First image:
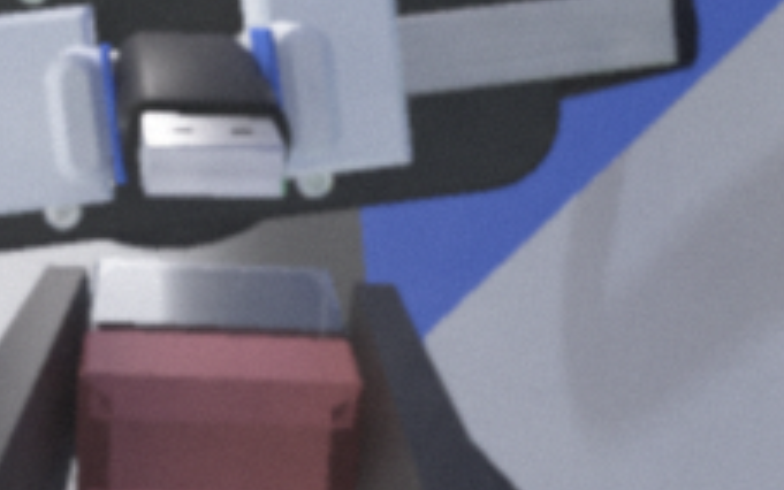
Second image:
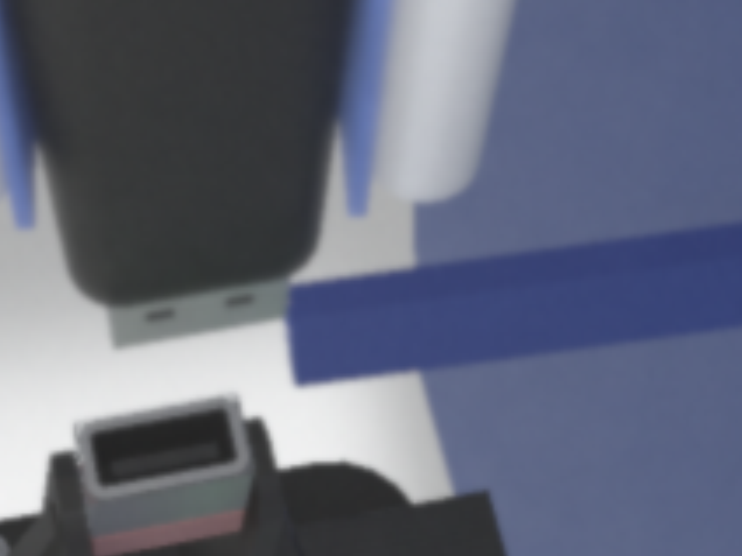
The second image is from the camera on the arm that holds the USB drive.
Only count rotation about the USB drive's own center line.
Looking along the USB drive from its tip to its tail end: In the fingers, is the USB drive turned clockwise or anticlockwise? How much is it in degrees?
clockwise, 9°
